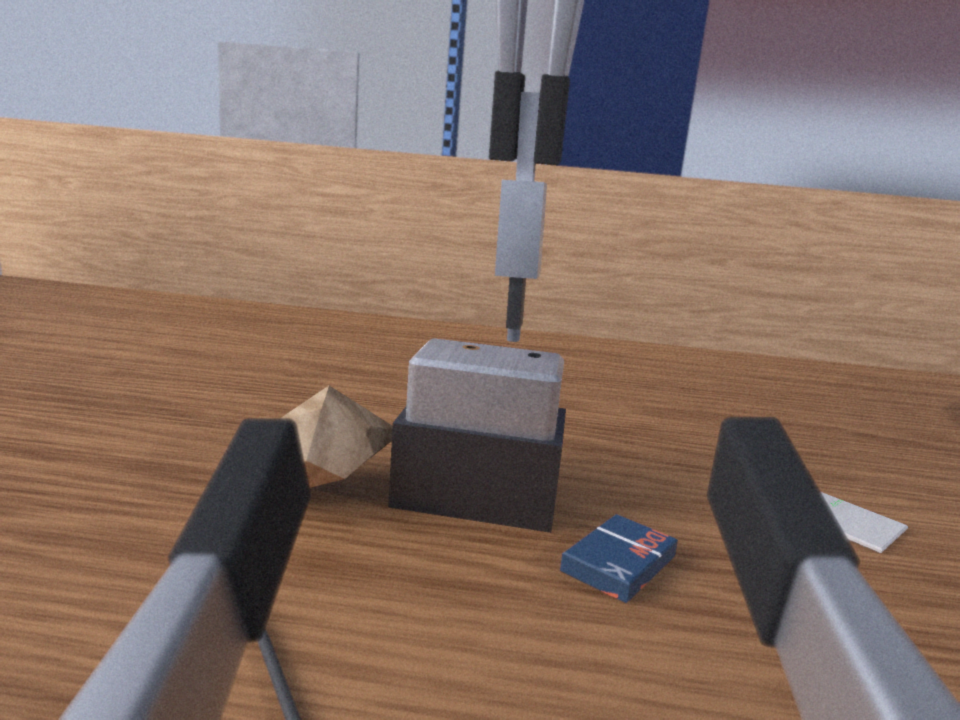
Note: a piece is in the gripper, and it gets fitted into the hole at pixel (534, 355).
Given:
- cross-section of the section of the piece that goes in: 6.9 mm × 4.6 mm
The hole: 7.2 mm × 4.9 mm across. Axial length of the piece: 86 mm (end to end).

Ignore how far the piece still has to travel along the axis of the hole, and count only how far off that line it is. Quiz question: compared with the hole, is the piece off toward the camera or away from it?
Toward it
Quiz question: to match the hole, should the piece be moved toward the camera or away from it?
Away from it
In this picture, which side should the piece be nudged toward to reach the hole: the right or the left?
It should be nudged toward the right.
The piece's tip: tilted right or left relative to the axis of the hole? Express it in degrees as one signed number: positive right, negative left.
2
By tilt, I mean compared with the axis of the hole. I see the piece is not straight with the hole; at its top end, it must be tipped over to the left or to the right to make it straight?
It must be tipped to the right.
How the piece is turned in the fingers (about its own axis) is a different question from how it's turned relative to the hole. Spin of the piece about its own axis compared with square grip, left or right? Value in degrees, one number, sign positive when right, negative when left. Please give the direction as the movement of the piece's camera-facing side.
-1
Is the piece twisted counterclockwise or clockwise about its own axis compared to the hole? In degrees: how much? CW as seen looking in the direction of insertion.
1° clockwise
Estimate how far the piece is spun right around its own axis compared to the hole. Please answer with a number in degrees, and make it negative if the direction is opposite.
-1
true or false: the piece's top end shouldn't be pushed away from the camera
true
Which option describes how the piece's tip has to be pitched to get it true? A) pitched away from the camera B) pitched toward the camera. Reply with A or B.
A
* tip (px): (513, 340)
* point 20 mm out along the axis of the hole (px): (540, 303)
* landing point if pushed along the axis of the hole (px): (511, 355)
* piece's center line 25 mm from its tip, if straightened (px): (520, 273)
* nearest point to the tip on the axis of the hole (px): (536, 340)
